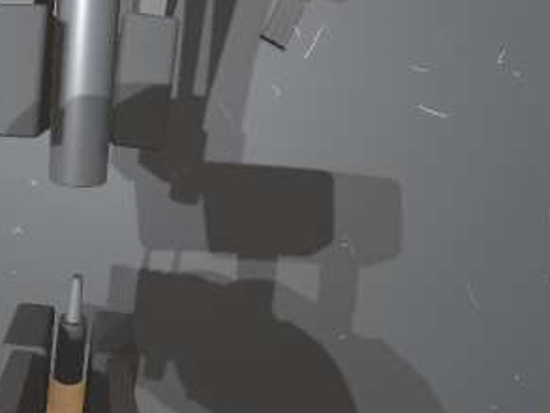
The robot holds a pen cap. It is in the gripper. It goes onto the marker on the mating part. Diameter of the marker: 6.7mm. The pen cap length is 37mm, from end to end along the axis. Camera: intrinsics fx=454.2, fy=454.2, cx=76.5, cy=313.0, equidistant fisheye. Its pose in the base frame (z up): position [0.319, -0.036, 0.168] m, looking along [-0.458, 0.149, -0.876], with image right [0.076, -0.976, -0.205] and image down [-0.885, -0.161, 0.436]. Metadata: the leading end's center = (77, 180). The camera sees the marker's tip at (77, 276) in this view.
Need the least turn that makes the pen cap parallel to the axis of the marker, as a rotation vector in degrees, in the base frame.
[0, 3, -1]
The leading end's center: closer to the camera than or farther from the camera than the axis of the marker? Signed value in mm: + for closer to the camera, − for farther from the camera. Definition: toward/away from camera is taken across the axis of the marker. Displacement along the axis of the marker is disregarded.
+0.8
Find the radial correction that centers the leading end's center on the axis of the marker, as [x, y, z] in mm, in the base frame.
[0.0, -1.6, -1.1]
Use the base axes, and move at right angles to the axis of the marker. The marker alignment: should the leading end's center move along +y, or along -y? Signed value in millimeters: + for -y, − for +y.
+1.6
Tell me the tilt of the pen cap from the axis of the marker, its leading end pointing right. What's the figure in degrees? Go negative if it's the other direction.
+2
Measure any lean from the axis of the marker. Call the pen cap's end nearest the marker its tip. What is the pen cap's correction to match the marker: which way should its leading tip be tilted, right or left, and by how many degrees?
Left, 2 degrees
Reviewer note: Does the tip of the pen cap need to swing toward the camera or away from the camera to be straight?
The tip needs to swing 3° toward the camera.
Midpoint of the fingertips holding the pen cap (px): (78, 134)
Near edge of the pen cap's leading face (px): (76, 187)
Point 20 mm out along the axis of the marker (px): (87, 177)
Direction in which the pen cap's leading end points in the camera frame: [-0.06, 0.86, 0.51]
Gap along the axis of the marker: 19.4 mm
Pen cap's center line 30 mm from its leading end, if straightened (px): (93, 17)
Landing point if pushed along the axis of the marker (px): (68, 276)
